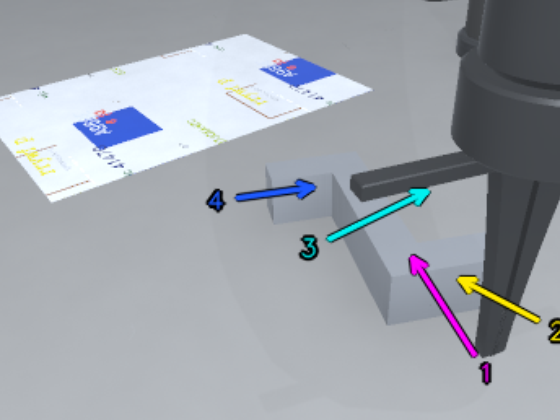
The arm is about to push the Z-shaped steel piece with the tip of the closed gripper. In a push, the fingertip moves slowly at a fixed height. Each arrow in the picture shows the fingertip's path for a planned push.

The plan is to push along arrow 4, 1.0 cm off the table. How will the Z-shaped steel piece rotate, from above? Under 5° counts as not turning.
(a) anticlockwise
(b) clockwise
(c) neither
b
